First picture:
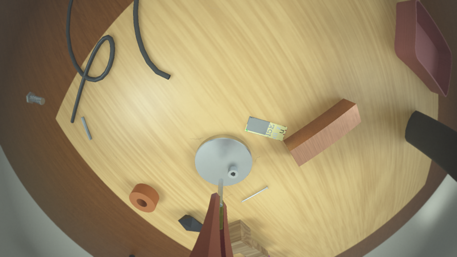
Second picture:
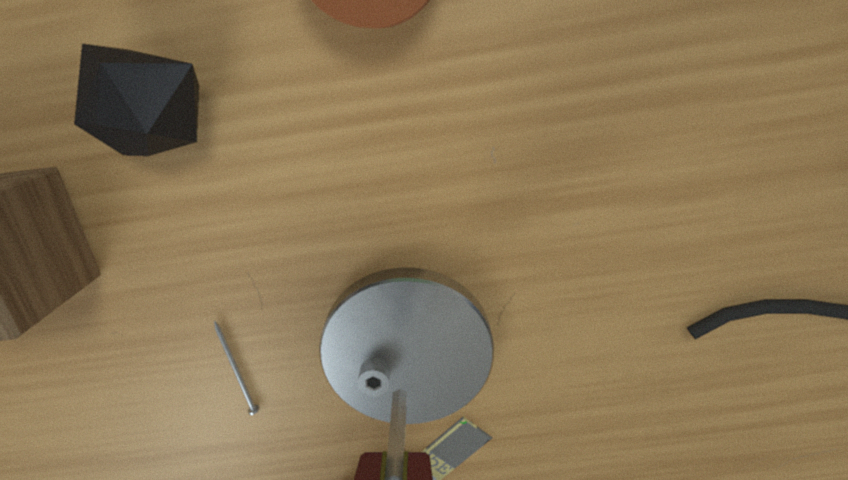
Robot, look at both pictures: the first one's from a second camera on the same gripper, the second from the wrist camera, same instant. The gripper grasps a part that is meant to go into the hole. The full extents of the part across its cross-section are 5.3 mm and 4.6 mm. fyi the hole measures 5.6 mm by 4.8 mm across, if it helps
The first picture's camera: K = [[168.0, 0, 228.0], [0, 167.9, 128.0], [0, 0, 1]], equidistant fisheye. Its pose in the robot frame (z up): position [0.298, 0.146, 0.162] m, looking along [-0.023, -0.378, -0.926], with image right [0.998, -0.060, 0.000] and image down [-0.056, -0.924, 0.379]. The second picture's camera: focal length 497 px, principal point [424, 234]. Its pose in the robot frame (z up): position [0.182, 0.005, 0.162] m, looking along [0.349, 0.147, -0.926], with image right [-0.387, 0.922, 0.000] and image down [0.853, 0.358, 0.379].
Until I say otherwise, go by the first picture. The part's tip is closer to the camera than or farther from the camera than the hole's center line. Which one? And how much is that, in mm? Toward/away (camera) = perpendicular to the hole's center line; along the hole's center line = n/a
Closer, 5 mm
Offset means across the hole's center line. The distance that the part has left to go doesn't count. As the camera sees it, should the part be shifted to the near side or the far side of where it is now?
the far side
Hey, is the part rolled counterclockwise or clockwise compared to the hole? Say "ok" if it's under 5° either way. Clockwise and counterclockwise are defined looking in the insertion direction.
ok
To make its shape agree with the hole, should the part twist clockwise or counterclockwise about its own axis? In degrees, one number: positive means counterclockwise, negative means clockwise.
0
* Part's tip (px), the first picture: [221, 179]
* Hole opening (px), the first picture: [233, 174]
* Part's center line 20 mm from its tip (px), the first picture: [220, 194]
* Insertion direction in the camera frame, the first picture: [0.00, -0.38, 0.93]
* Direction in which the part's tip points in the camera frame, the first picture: [0.00, -0.38, 0.93]
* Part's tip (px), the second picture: [399, 394]
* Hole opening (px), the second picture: [373, 383]
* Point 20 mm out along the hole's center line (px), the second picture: [367, 424]
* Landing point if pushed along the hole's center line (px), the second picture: [402, 363]
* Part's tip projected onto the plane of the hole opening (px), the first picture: [221, 170]
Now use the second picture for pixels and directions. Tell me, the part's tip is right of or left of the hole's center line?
Right
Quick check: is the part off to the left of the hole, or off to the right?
It's off to the right.
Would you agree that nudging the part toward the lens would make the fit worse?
Yes
